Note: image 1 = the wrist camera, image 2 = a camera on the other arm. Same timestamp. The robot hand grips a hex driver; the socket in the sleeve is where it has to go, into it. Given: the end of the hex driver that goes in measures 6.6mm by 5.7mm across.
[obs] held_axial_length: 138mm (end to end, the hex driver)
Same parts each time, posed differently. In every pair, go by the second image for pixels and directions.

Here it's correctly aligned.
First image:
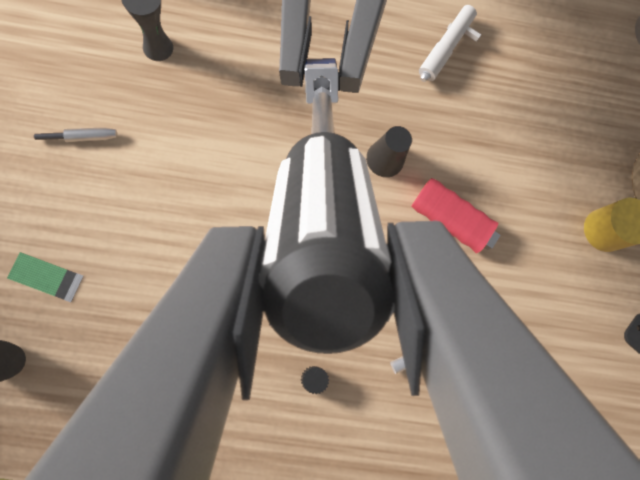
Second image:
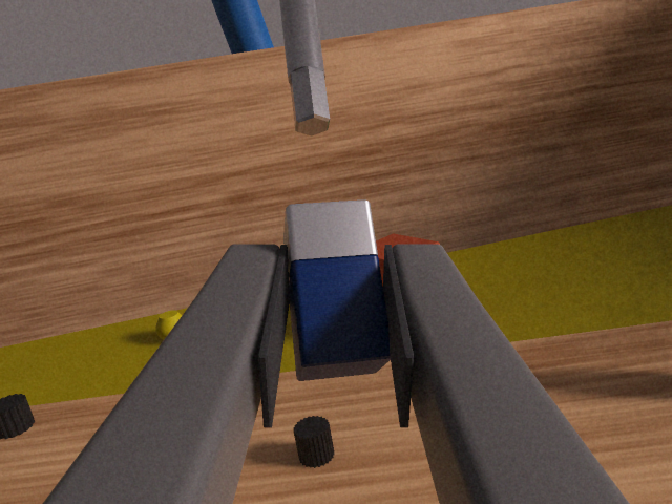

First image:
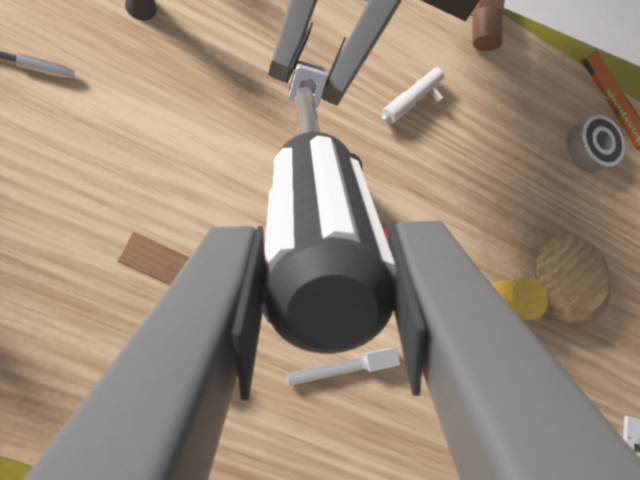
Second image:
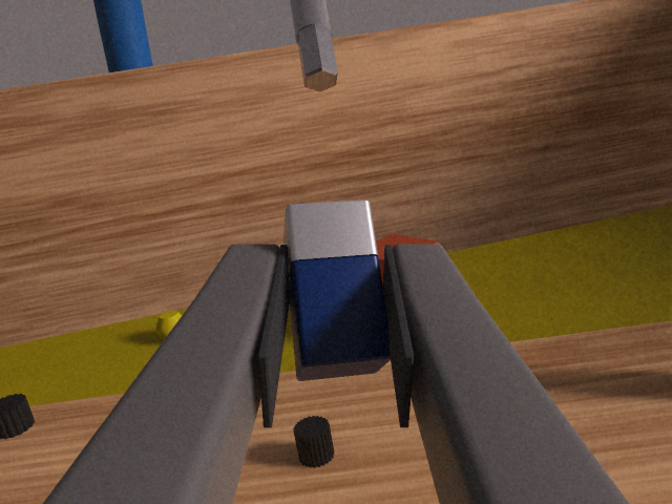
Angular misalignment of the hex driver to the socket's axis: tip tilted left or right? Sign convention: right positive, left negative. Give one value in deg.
2

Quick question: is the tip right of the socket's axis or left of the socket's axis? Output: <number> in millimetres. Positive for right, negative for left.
2.4

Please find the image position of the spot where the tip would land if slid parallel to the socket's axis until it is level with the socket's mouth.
[339, 216]

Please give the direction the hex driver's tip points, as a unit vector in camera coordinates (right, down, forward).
[0.14, 0.91, -0.38]

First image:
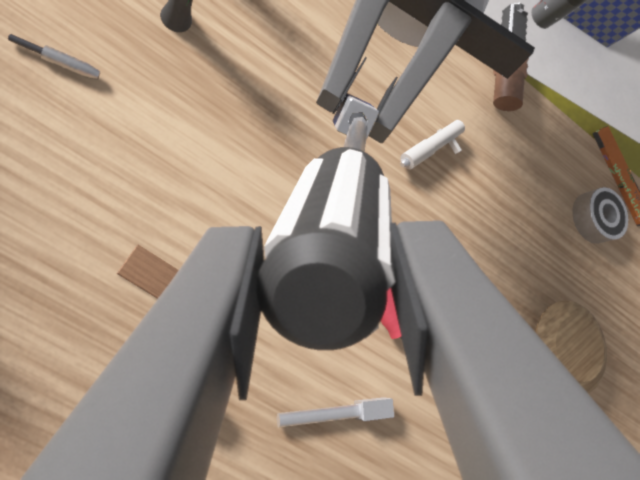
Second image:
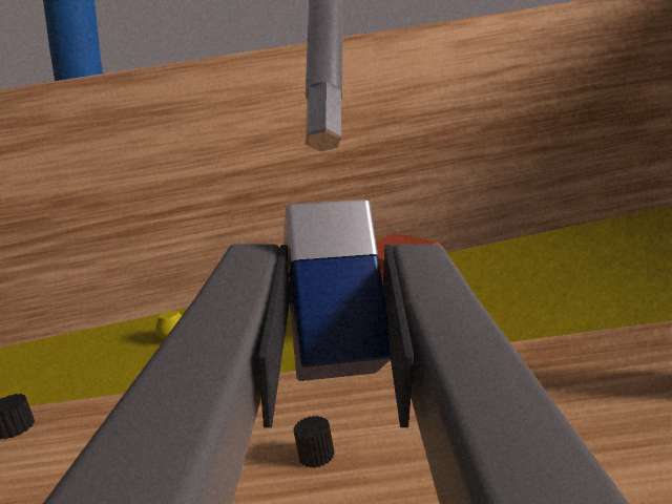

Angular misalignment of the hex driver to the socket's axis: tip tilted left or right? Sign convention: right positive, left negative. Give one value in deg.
-7

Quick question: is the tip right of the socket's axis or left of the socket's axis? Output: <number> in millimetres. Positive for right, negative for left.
1.4

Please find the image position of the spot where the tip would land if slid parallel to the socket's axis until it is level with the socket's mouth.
[332, 218]

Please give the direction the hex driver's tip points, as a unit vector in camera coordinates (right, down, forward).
[-0.01, 0.90, -0.43]
